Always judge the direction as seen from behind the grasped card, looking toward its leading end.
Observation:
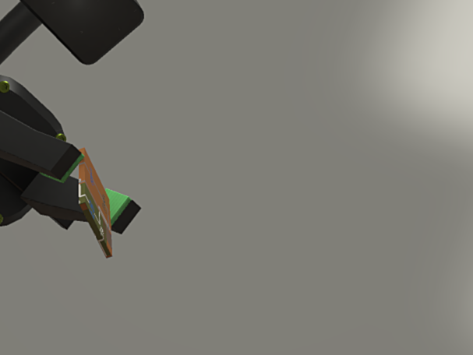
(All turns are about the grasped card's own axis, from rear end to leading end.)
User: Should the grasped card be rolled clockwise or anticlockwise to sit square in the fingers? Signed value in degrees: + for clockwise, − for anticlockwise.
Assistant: +19
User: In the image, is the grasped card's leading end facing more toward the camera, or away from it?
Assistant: Toward
